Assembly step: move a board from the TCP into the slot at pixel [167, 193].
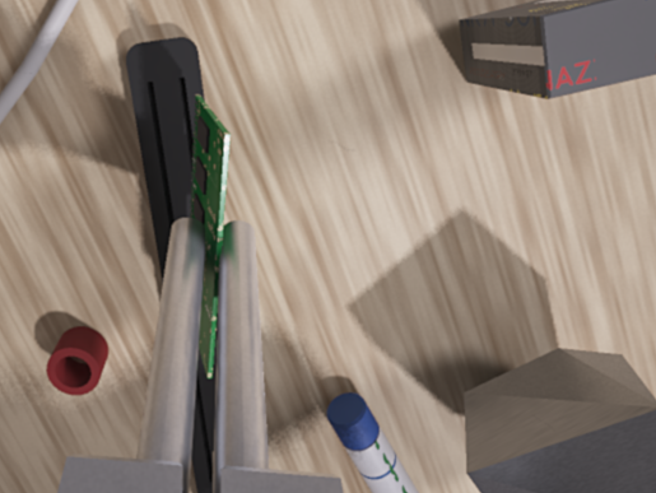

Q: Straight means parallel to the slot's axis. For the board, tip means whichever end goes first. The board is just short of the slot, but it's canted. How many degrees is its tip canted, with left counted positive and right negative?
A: +16.2°

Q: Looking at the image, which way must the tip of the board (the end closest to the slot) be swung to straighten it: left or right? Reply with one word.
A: right

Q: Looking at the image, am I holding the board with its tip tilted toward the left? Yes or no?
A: Yes

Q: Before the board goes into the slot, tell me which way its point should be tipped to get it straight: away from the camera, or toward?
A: Away

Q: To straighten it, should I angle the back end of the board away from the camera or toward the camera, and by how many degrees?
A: Toward the camera, 4.5 degrees

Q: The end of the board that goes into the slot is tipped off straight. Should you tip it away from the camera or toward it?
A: away

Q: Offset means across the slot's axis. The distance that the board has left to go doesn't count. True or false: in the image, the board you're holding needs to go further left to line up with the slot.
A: True

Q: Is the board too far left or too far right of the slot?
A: right

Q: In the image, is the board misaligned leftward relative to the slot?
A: No

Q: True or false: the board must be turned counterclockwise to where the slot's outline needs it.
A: True
